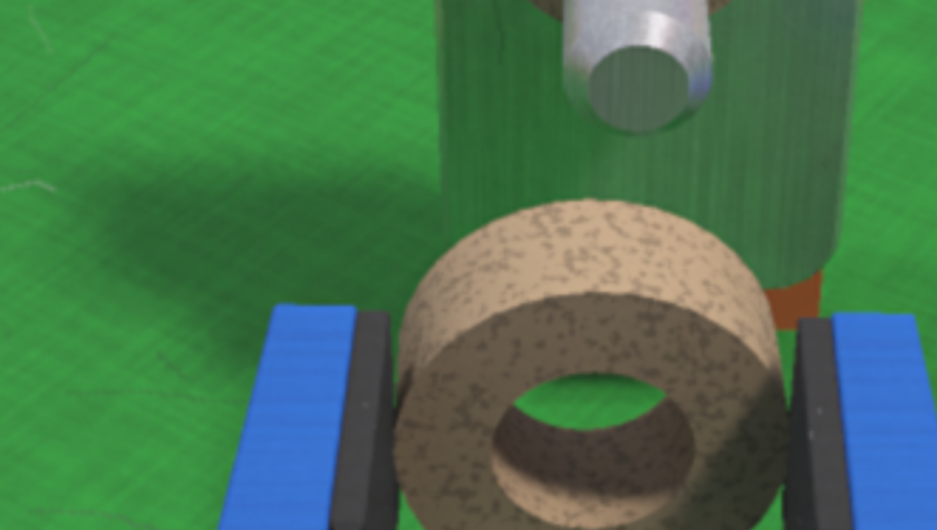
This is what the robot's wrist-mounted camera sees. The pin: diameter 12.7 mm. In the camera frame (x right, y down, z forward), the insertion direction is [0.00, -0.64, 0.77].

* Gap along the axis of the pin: 35 mm

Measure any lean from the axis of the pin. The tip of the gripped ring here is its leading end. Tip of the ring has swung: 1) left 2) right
1

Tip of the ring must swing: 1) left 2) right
2
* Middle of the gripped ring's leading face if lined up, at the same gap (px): (648, 353)
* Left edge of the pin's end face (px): (586, 90)
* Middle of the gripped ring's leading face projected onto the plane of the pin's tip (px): (585, 89)
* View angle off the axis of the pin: 34°
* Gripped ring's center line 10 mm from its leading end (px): (592, 443)
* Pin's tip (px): (638, 88)
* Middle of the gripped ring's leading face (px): (587, 354)
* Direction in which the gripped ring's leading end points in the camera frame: [-0.03, -0.61, 0.79]

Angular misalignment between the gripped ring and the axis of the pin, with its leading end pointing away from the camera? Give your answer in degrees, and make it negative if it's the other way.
2

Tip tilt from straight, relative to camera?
2° away from the camera.
